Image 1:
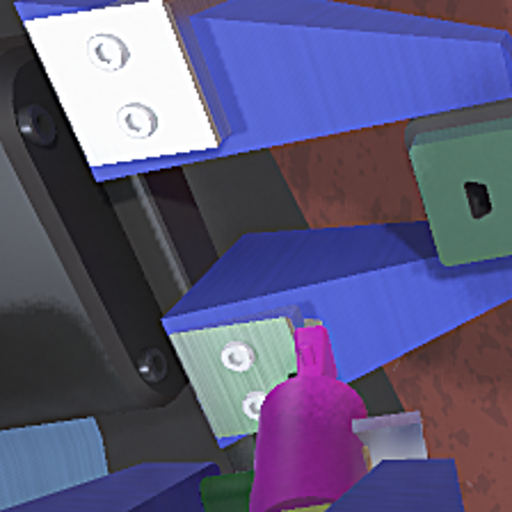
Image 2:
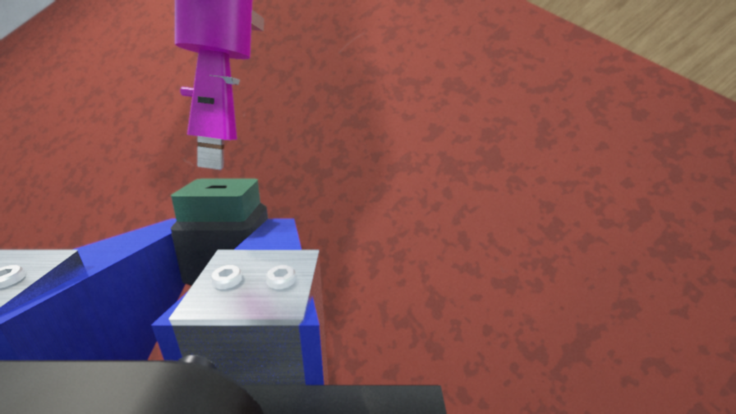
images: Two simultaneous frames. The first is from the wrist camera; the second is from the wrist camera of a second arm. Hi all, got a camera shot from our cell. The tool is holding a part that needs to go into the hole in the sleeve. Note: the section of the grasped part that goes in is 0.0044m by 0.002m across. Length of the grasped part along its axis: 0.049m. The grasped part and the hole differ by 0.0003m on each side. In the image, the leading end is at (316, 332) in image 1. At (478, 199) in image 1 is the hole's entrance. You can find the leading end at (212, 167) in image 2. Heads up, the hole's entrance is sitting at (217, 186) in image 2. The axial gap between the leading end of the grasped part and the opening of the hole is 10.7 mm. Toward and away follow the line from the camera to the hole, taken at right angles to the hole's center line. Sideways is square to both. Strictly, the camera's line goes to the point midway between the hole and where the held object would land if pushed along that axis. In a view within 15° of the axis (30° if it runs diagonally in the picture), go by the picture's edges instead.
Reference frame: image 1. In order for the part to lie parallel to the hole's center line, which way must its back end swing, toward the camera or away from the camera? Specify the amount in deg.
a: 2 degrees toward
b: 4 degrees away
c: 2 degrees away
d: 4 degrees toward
a
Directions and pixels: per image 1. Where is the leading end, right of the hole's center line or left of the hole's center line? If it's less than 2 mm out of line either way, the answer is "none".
left
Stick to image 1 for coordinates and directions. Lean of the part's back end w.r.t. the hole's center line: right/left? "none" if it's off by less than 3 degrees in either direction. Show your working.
Leading end at (316, 332)
30 mm back along its center line: (312, 480)
If it were straight, that would be at (258, 460)
The difference has a component of 56.6 px right
At about 10.77 px/mm, that's 56.6 / 10.77 = 5.3 mm
Its back end leans asin(5.3 / 30) = 10° that way, so its leading end points left
So: right
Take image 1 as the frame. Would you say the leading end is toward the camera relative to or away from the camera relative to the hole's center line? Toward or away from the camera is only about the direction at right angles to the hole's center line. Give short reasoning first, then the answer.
Image 1: leading end at (316, 332), hole at (478, 199)
Image 2: leading end at (212, 167), hole at (217, 186)
Let g be the gap along the axis, d the offset away from image 1's camera, and s the offset to the right in image 1
s ≈ -13.8 mm
In image 1 it looks 19.8 mm out along the axis: 0.3 g + 0.94 d + 0.16 s = 19.8
In image 2 it looks 3.5 mm out along the axis: 0.96 g - 0.23 d + 0.15 s = 3.5
Solving: g = 10.6 mm, d = 20.0 mm
So: away
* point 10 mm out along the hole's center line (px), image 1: (475, 224)
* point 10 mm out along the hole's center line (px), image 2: (210, 146)
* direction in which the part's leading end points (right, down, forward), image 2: [-0.12, 0.97, 0.23]
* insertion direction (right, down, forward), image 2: [0.00, 0.93, 0.36]
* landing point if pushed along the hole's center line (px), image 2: (221, 223)
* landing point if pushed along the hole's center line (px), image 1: (331, 298)
